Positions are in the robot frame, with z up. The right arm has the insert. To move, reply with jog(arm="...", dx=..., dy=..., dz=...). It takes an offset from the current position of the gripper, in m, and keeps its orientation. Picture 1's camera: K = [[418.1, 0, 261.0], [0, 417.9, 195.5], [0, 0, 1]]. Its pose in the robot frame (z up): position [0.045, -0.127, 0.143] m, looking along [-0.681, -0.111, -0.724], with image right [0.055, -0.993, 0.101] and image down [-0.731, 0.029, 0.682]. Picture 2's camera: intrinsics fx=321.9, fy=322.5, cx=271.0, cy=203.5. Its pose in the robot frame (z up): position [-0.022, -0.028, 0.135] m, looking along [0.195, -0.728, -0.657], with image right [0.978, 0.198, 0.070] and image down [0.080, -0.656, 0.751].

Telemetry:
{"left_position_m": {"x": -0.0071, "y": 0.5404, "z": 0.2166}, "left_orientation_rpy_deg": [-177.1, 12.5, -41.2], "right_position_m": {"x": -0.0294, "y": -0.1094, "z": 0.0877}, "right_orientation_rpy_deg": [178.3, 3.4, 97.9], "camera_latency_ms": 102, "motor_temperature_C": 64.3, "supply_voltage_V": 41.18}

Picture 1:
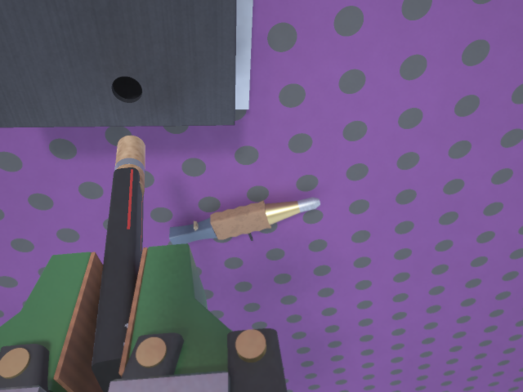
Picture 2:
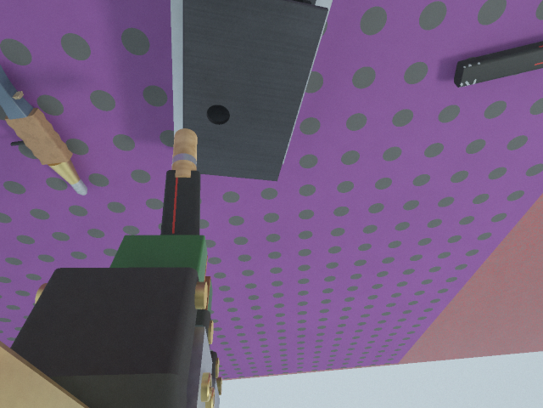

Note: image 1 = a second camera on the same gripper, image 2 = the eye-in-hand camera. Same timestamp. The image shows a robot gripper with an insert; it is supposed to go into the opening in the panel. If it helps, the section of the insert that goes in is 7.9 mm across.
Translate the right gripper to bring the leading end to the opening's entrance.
jog(arm="right", dx=0.0108, dy=0.0013, dz=-0.0140)

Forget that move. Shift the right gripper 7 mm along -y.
jog(arm="right", dx=0.0000, dy=-0.0070, dz=0.0000)
